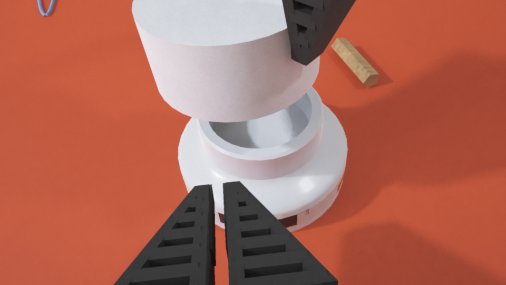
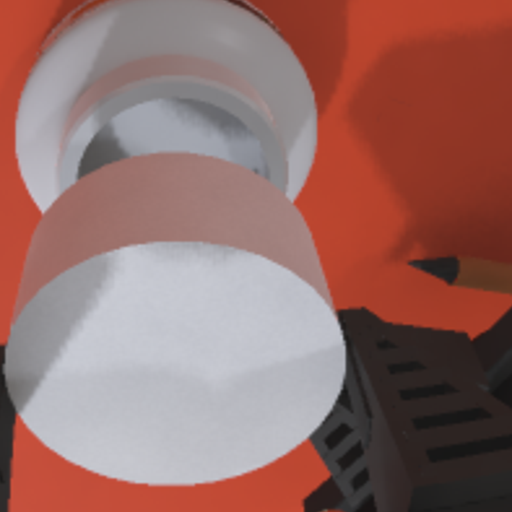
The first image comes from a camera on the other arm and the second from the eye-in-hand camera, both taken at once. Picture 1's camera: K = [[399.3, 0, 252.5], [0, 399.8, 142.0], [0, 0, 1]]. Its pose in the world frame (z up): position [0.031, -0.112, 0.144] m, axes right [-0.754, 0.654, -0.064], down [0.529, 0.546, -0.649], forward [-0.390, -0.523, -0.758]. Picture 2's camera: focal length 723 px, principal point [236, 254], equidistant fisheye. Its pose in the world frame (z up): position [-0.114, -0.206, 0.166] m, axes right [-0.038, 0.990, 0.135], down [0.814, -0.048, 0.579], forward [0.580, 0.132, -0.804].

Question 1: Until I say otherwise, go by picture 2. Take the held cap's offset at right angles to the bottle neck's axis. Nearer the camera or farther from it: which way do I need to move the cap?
Nearer the camera.
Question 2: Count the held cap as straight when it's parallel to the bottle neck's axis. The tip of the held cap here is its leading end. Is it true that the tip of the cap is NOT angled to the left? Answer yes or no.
yes
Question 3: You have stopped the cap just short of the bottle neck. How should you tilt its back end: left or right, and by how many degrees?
Right, 2°
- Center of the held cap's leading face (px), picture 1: [237, 65]
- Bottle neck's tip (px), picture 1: [259, 108]
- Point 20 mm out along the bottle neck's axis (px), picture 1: [256, 67]
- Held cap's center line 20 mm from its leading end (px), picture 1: [229, 11]
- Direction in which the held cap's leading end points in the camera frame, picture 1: [0.09, 0.67, 0.74]
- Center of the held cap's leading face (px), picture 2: [171, 282]
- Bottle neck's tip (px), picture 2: [173, 187]
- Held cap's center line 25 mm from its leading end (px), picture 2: [175, 377]
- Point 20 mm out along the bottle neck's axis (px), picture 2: [180, 241]
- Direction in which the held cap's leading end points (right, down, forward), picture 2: [-0.09, -0.58, 0.81]
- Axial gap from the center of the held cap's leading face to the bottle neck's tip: 23 mm
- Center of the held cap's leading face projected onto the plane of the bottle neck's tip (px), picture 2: [165, 214]
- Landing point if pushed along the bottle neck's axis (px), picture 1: [243, 114]
